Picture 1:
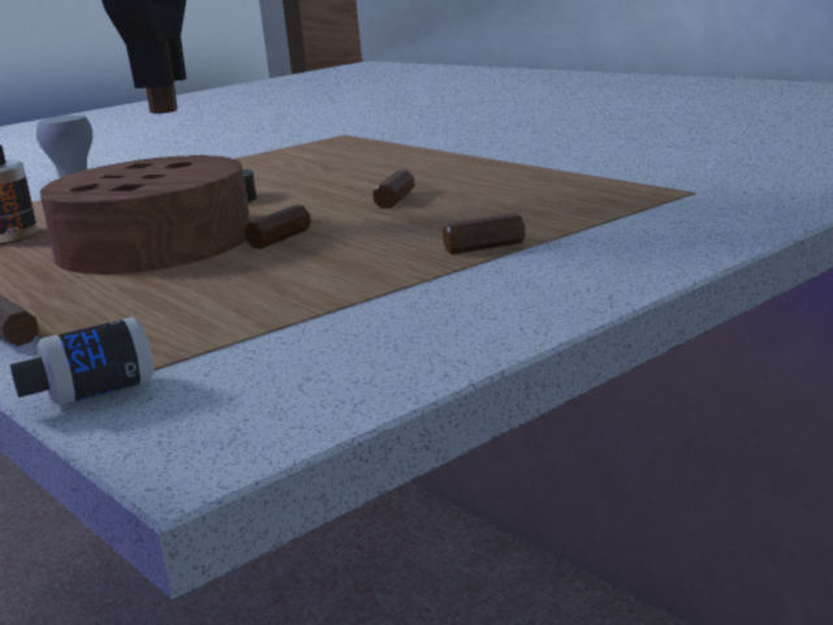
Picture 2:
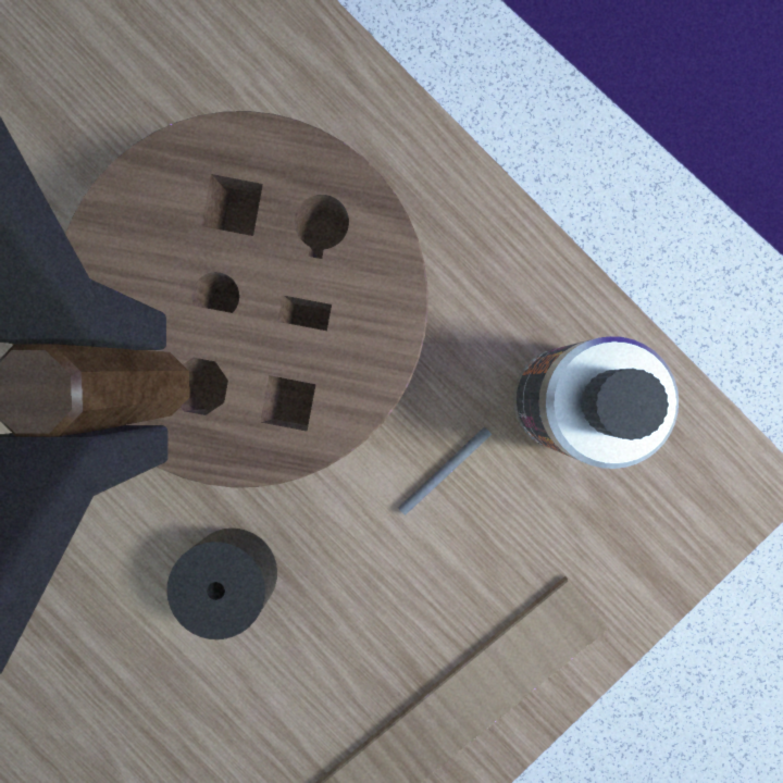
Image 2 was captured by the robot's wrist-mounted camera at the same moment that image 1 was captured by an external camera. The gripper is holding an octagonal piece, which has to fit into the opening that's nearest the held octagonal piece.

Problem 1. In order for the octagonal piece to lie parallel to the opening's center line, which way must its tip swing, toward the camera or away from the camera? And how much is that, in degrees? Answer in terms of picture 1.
2° away

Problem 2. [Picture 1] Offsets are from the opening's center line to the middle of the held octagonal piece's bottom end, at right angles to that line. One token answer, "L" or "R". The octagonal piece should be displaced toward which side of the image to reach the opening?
R
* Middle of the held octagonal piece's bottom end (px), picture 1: (163, 112)
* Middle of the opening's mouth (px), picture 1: (178, 165)
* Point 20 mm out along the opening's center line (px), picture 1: (173, 134)
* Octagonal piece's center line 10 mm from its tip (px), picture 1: (161, 96)
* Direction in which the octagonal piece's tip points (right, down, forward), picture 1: [0.07, 0.95, 0.31]
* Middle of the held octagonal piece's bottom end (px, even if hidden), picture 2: (159, 383)
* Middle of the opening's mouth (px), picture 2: (199, 386)
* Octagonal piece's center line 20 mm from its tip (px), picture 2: (114, 386)
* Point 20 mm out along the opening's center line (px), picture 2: (171, 386)
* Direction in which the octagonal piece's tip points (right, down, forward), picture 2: [0.02, -0.06, 1.00]
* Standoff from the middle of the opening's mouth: 34.3 mm
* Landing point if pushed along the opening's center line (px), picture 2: (210, 384)
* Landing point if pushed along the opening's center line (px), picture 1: (173, 165)
